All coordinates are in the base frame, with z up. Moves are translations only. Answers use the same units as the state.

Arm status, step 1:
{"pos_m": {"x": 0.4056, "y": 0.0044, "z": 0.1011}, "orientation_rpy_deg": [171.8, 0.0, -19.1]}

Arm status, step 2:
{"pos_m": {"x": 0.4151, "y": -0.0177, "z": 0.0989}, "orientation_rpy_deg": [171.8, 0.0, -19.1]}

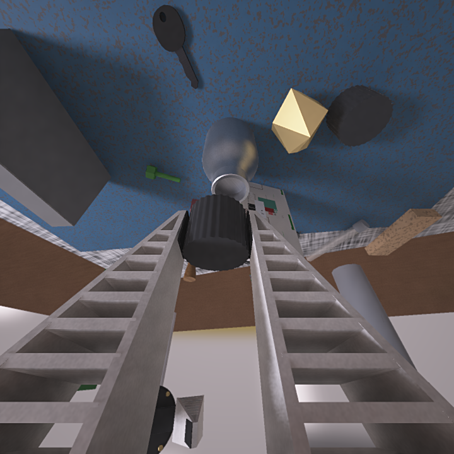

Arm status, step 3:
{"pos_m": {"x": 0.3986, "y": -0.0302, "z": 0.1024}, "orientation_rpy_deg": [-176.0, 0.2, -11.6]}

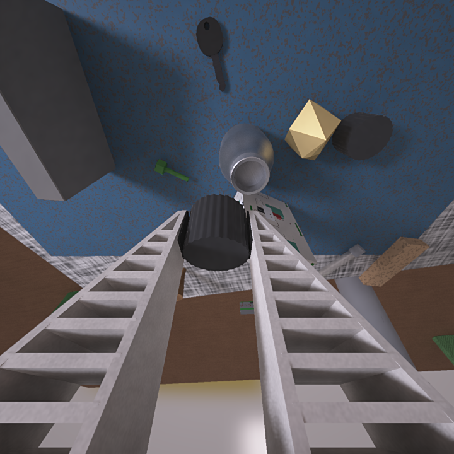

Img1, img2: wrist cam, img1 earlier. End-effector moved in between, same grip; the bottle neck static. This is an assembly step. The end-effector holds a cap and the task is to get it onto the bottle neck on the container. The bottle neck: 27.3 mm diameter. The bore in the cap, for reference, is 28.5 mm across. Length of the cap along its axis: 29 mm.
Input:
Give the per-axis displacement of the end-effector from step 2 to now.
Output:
{"x": -0.0165, "y": -0.0125, "z": 0.0035}
